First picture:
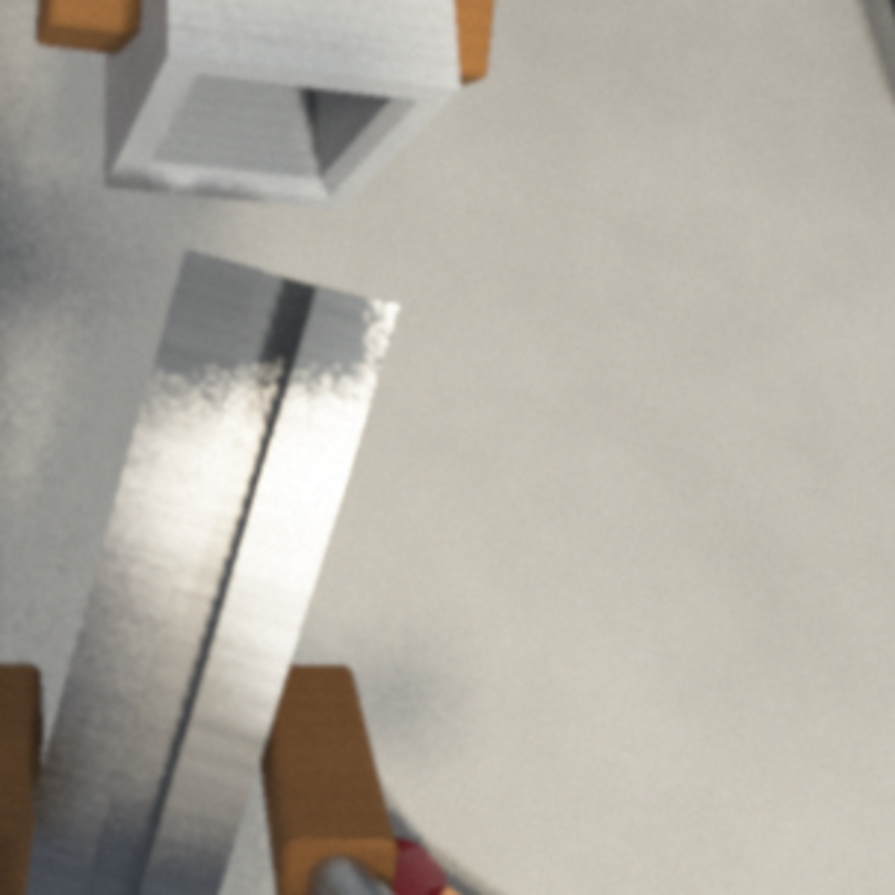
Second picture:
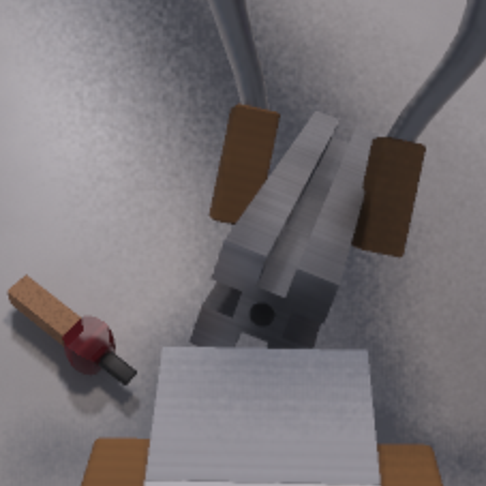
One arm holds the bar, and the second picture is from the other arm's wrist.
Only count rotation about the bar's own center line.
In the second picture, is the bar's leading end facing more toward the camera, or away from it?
toward
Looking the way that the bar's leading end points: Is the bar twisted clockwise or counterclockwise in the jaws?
counterclockwise
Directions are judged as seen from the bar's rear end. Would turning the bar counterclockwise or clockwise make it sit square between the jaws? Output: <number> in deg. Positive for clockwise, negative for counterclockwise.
5
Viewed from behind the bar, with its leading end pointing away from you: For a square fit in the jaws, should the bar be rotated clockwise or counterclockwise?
clockwise
